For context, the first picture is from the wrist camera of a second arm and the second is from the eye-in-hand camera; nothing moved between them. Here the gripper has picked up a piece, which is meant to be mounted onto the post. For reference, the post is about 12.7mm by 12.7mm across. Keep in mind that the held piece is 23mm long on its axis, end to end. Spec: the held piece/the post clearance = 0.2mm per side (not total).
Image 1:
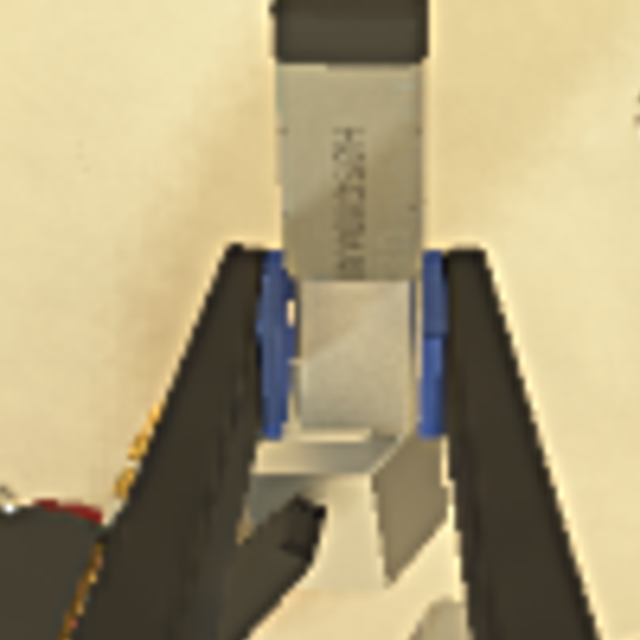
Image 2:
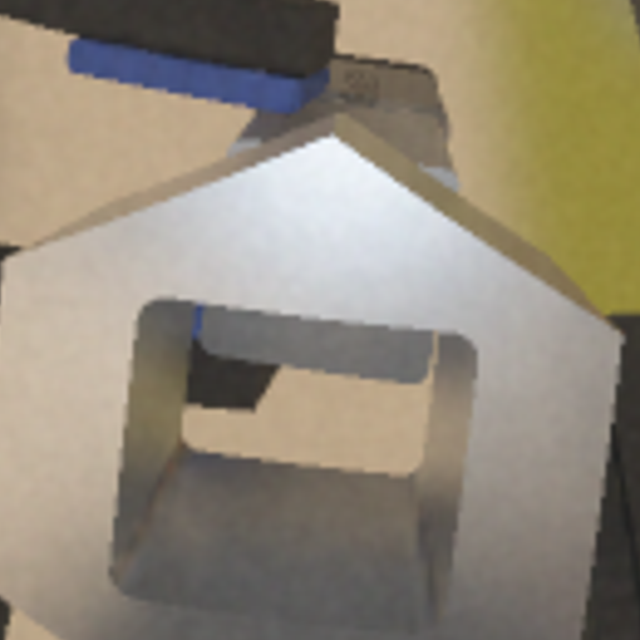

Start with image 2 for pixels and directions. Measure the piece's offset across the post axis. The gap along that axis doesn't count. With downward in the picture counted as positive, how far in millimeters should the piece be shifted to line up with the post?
-4.9 mm

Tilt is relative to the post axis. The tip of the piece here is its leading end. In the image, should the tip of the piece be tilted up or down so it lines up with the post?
up

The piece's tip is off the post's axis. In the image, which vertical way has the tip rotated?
Down

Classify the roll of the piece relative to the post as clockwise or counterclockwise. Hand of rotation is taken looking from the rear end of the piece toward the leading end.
counterclockwise
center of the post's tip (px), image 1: (358, 395)
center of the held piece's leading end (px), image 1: (314, 401)
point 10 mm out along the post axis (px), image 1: (360, 449)
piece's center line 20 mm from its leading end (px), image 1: (332, 504)
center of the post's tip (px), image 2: (328, 264)
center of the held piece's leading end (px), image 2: (312, 354)
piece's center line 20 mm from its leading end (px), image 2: (294, 453)
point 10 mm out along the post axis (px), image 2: (320, 310)
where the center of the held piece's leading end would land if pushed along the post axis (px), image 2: (313, 348)
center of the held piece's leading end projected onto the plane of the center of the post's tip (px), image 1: (314, 394)
